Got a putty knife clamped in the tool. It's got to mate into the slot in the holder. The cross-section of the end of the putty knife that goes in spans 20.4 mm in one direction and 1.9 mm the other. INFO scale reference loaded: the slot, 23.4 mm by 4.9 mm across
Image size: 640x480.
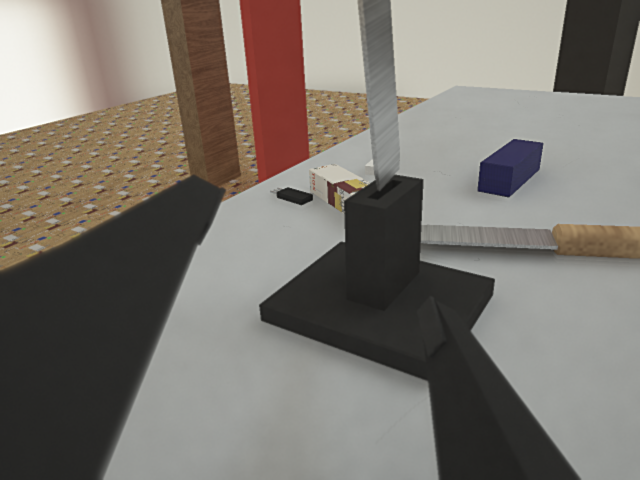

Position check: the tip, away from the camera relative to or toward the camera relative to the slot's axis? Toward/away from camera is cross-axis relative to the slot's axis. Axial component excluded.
away

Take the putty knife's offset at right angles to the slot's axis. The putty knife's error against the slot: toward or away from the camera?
Away

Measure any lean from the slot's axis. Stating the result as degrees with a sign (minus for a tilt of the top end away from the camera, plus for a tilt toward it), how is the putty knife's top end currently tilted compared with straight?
+9.1°

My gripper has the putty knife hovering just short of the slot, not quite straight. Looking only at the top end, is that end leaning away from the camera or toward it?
Toward the camera.

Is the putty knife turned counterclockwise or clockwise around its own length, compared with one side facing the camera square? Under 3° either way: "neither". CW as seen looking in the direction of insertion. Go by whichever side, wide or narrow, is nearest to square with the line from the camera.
clockwise

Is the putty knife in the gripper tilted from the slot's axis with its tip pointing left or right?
right

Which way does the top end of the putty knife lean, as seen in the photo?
Left
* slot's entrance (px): (385, 189)
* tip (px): (388, 179)
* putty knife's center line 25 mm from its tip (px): (384, 122)
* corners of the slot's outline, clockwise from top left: (366, 197), (392, 179), (402, 181), (377, 199)
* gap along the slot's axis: 3.4 mm
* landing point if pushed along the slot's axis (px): (388, 187)
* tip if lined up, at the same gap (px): (385, 181)
